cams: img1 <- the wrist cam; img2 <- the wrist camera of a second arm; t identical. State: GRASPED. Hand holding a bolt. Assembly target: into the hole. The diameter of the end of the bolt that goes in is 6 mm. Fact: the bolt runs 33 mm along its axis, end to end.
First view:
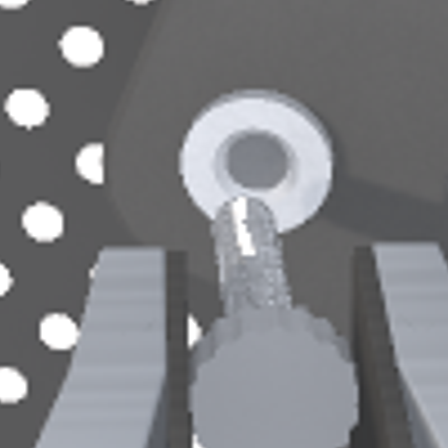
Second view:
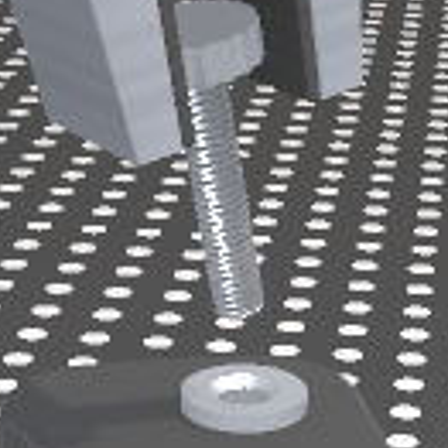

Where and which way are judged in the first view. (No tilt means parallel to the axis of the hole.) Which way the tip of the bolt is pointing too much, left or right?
It points too much to the left.

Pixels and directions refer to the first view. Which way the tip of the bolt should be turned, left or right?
It should be turned to the right.

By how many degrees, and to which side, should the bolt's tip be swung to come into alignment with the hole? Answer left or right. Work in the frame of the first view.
11 degrees, right

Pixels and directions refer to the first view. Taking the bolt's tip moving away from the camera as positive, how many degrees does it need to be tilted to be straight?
-3°

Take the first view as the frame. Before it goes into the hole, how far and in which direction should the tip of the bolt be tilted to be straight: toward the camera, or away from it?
3° toward the camera

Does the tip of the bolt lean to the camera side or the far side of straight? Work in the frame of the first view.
It leans to the far side, by 3°.

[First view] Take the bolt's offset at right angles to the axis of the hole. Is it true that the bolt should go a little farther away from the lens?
No

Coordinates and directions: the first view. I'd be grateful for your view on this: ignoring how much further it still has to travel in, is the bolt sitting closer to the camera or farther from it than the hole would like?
farther

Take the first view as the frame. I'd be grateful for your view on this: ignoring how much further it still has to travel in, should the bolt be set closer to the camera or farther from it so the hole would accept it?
closer
